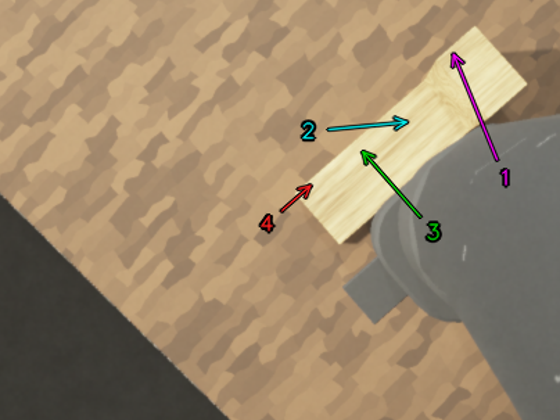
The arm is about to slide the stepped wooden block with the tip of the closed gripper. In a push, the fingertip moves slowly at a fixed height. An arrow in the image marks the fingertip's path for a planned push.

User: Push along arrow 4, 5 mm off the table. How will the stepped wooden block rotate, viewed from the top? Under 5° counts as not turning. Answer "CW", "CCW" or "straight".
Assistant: straight
